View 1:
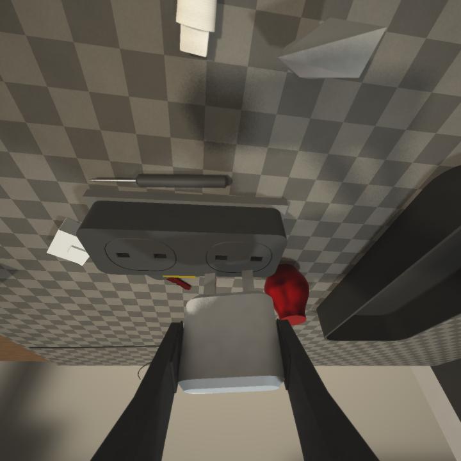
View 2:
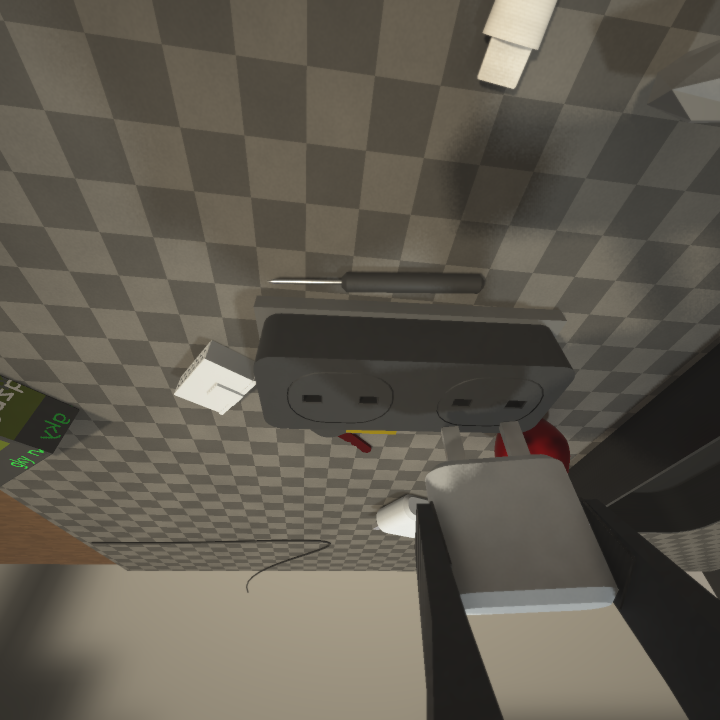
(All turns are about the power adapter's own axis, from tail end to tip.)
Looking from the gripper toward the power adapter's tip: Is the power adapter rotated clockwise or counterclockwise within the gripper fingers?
counterclockwise
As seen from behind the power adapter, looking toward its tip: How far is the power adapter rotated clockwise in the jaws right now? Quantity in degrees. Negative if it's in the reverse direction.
-7
